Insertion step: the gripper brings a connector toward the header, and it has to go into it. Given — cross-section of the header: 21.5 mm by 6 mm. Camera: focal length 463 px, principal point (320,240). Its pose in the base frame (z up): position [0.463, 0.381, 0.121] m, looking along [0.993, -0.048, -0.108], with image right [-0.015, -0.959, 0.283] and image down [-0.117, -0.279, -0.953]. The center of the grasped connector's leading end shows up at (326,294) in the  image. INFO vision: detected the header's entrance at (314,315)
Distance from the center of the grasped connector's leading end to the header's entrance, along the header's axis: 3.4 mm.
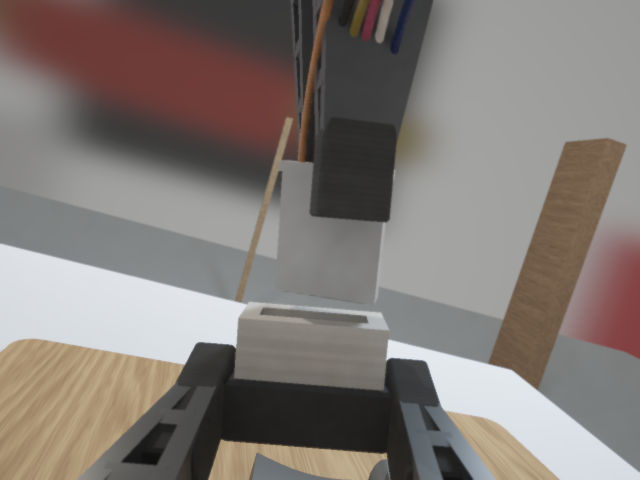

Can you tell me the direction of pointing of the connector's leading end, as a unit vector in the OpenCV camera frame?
[-0.08, 0.98, 0.20]

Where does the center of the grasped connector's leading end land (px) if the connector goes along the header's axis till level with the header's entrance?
(325,310)

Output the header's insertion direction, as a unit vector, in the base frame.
[-0.02, -0.20, -0.98]

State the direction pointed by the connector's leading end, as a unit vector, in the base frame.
[0.08, -0.21, -0.97]

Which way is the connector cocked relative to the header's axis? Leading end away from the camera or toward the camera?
away

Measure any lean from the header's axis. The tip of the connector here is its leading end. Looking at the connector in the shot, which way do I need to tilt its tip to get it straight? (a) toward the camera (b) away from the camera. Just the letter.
a

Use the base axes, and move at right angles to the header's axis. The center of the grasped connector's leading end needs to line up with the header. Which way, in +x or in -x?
-x

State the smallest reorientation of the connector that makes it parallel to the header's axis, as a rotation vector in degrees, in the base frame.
[0, 6, -1]

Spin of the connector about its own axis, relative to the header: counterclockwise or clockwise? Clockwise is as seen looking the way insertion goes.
clockwise

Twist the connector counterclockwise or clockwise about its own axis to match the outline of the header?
counterclockwise

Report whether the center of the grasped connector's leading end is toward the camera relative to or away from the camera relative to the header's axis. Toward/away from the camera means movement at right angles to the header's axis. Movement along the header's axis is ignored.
away

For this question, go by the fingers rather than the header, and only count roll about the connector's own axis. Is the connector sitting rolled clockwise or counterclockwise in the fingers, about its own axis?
clockwise

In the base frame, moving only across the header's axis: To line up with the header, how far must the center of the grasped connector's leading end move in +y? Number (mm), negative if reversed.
2

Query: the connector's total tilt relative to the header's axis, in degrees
6
